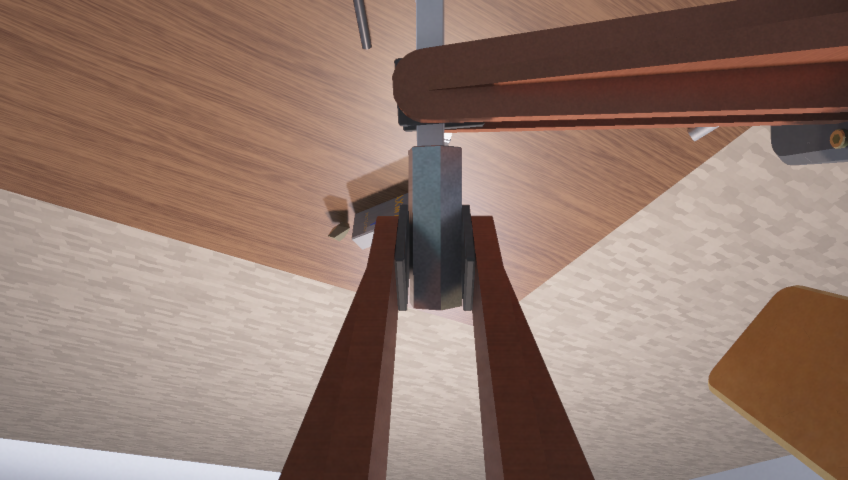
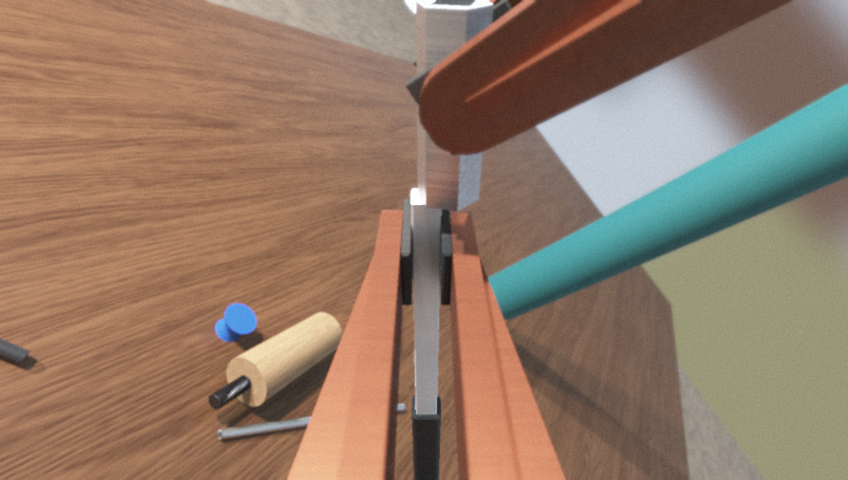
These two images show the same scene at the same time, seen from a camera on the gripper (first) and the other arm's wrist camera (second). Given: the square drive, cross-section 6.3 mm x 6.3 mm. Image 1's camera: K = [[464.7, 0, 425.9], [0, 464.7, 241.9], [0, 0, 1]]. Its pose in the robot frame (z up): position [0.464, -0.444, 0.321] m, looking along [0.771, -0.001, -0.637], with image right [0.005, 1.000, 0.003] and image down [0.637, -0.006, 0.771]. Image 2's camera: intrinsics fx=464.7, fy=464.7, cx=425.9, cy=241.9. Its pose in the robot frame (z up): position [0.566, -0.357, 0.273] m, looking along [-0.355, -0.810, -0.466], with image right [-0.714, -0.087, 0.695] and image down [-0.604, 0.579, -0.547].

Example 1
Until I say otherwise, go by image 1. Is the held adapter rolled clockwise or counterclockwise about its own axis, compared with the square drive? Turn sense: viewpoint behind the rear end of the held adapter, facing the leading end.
Clockwise

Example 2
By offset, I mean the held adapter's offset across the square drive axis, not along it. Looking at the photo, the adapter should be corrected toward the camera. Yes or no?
No

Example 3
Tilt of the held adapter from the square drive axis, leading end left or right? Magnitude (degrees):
0.0 degrees
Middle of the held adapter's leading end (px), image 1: (434, 148)
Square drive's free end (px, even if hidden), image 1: (431, 147)
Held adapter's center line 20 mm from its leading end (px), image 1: (434, 234)
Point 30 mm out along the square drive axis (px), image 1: (431, 270)
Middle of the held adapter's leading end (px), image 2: (447, 196)
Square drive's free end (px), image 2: (426, 196)
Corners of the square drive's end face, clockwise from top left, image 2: (411, 189), (440, 189), (441, 204), (411, 204)
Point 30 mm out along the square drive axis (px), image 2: (426, 48)
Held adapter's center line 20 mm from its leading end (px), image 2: (450, 102)
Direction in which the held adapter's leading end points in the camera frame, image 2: [0.00, 0.81, 0.58]
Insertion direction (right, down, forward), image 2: [0.00, 0.81, 0.58]
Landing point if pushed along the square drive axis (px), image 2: (447, 199)
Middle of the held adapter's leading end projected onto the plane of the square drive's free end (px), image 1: (434, 145)
